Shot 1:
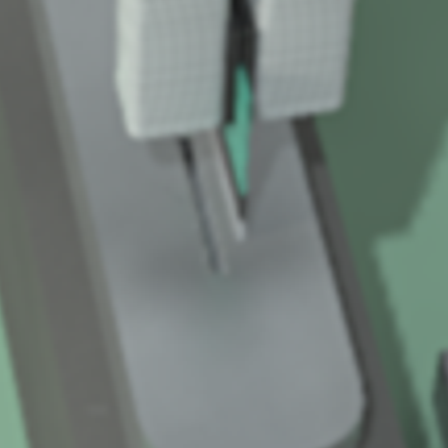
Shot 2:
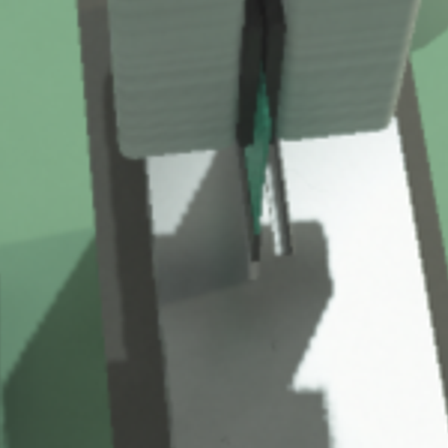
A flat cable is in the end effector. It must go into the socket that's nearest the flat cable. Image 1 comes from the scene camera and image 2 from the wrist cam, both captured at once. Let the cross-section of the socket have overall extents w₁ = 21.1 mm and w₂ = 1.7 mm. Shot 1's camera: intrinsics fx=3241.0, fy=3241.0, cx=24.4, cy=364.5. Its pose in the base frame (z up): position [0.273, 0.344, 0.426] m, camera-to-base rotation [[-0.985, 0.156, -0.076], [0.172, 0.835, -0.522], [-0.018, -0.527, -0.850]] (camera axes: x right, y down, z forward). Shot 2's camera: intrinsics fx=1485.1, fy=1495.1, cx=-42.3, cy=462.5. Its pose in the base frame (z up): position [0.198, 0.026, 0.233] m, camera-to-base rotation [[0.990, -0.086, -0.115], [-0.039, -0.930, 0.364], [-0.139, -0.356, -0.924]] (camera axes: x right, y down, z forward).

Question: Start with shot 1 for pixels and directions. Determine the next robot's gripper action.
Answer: Move the flat cable 2.8 mm to the left and 4.2 mm nearer to the camera. Then push it straight in.
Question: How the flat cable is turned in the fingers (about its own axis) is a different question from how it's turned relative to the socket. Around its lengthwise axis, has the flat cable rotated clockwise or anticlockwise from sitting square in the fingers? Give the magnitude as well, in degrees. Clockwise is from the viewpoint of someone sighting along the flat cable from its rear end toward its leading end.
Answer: 0°
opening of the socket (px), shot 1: (200, 202)
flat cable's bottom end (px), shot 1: (224, 175)
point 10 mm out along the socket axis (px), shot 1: (202, 156)
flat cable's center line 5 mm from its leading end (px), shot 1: (225, 152)
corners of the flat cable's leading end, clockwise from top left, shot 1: (205, 113), (211, 112), (243, 239), (237, 240)
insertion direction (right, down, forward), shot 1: [0.02, 0.53, 0.85]
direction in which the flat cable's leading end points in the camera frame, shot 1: [0.02, 0.53, 0.85]
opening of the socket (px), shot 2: (274, 169)
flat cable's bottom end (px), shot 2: (243, 198)
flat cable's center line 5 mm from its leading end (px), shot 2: (245, 174)
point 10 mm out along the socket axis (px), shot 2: (279, 118)
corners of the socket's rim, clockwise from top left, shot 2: (255, 90), (270, 88), (293, 252), (277, 253)
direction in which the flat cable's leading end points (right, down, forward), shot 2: [0.14, 0.36, 0.92]
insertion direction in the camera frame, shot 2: [0.14, 0.36, 0.92]
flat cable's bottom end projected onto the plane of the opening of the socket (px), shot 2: (243, 199)
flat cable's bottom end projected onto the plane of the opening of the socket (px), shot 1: (224, 176)
